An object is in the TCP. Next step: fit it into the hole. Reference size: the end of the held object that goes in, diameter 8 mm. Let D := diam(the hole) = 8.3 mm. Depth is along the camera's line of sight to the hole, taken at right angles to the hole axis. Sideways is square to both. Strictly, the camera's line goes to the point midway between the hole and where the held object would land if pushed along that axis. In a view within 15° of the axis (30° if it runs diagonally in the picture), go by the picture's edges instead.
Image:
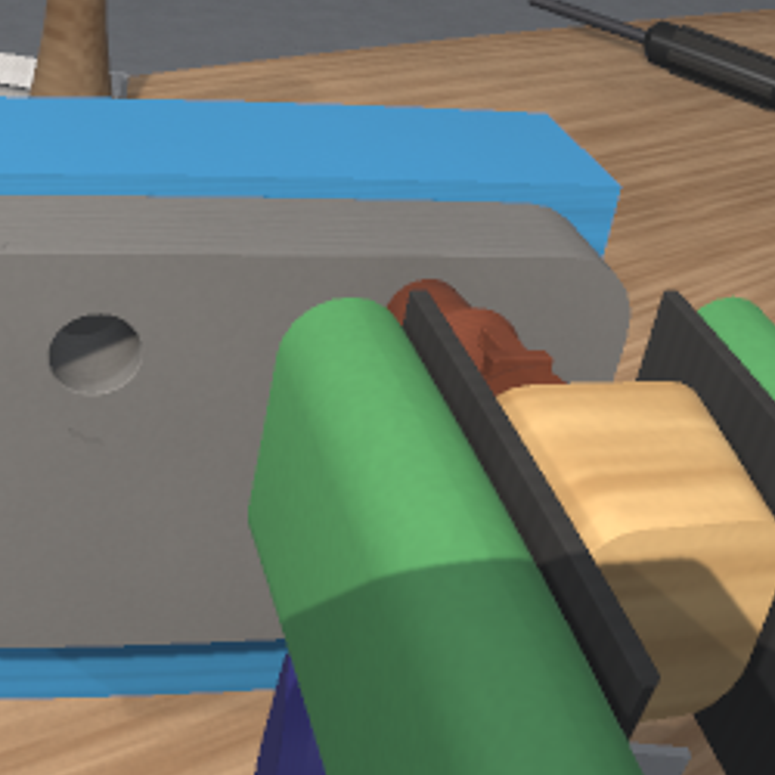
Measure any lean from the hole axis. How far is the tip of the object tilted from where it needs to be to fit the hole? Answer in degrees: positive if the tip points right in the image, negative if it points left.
-3°
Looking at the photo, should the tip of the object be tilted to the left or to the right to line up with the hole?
To the right.
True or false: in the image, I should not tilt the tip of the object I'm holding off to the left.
True
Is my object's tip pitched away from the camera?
Yes.
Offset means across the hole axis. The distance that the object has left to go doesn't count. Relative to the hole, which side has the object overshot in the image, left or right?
Right
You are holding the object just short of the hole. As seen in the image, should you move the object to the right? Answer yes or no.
No
